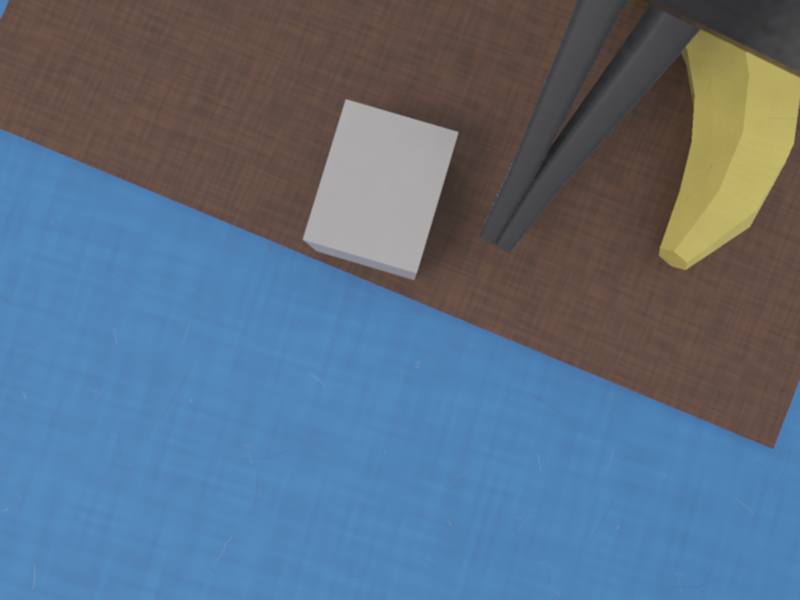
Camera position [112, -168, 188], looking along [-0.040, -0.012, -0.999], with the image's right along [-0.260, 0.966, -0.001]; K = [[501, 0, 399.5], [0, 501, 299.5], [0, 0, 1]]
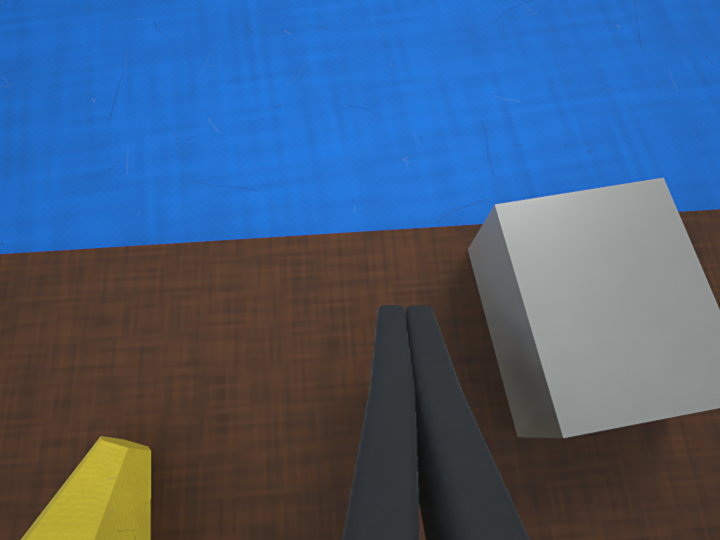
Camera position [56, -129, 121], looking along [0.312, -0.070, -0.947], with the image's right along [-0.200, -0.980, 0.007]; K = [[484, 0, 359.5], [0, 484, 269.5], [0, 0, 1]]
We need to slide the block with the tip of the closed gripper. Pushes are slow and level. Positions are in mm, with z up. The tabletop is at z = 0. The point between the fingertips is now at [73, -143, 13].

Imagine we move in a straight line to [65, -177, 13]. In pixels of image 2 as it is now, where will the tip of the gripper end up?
[560, 348]

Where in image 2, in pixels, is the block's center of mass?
[588, 311]

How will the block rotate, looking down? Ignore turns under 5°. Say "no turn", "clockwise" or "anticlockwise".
anticlockwise

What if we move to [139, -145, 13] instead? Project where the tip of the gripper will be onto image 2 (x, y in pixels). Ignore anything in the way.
[354, 98]

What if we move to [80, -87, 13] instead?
[147, 363]

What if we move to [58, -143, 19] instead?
[422, 408]

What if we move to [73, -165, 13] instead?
[497, 322]
